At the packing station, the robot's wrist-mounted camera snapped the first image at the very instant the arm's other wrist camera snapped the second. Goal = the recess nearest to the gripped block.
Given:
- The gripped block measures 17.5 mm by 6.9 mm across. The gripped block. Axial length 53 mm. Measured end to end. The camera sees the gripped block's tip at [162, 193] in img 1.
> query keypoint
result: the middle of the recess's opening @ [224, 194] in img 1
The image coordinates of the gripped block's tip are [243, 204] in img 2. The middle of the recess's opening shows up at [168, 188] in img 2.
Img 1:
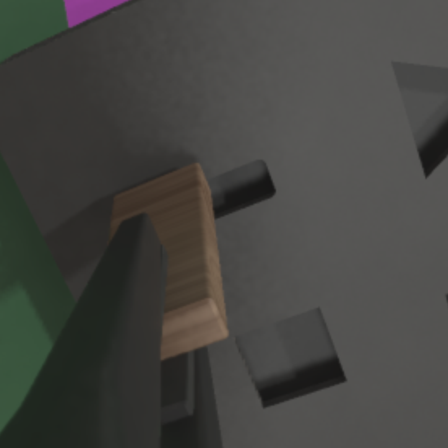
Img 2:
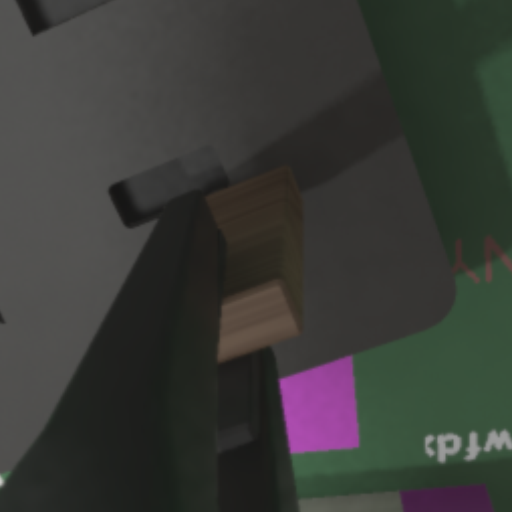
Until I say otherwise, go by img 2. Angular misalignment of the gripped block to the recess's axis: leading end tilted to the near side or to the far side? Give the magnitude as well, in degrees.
far side, 4°
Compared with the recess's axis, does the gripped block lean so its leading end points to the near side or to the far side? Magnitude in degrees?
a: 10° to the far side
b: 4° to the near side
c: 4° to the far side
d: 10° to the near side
c
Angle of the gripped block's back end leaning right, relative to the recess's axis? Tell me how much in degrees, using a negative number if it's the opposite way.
-2
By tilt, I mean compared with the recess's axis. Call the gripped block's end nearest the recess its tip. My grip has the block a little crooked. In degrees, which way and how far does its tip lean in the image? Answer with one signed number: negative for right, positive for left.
-2°
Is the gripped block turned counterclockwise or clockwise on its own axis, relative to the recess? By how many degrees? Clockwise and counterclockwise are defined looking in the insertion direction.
0°
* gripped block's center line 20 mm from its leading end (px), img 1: [161, 238]
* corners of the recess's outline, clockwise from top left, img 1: [171, 193], [263, 157], [277, 195], [187, 230]
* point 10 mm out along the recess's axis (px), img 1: [226, 211]
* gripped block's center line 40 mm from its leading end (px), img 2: [226, 293]
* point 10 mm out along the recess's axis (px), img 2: [163, 209]
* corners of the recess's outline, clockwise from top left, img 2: [105, 187], [213, 143], [232, 189], [126, 231]
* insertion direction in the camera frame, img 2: [0.09, -0.46, 0.89]
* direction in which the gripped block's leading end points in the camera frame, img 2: [0.12, -0.39, 0.91]
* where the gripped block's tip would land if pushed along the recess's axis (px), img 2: [244, 196]
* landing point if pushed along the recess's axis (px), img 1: [162, 188]
